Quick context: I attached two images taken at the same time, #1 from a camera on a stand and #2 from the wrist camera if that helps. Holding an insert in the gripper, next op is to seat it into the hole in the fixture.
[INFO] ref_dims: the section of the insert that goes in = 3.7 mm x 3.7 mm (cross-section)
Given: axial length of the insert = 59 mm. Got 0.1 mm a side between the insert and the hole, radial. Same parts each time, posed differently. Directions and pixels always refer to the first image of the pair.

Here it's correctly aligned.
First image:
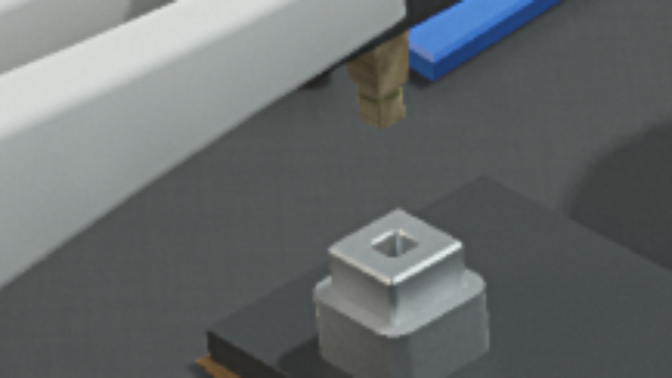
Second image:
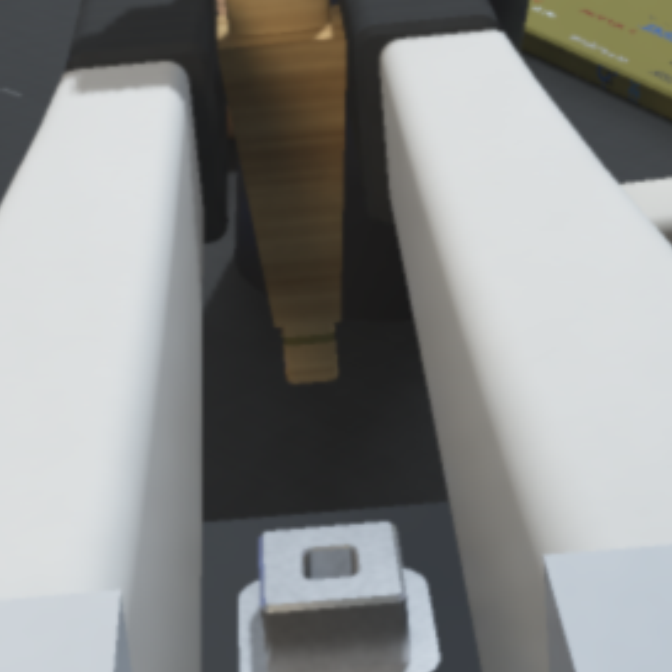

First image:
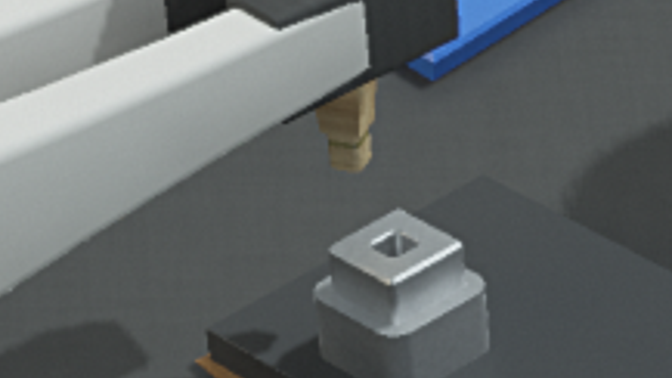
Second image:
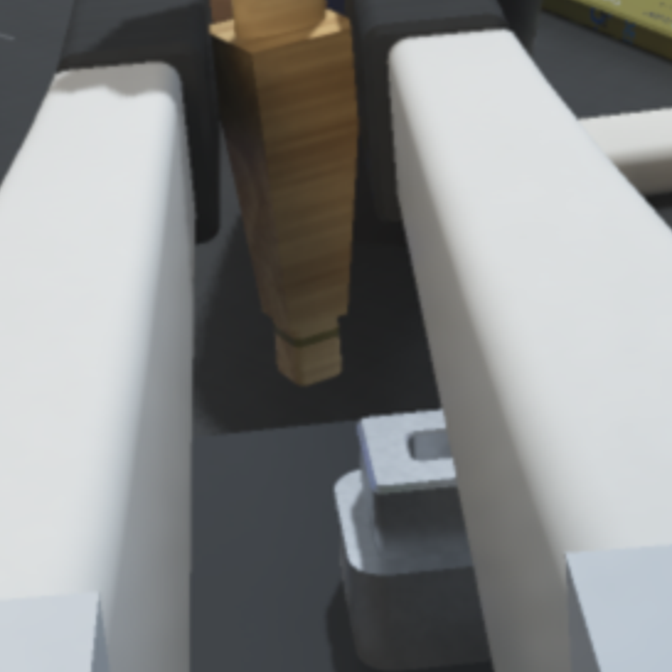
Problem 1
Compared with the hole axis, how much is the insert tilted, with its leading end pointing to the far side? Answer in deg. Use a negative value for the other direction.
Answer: 0.3
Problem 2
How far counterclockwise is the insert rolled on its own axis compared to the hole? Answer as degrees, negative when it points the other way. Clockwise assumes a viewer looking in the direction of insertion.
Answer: 25.0
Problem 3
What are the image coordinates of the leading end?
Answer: [350, 162]
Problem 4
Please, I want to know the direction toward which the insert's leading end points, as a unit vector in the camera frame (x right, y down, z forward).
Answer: [0.11, 0.84, 0.53]
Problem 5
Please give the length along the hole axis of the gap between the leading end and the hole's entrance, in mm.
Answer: 5.9
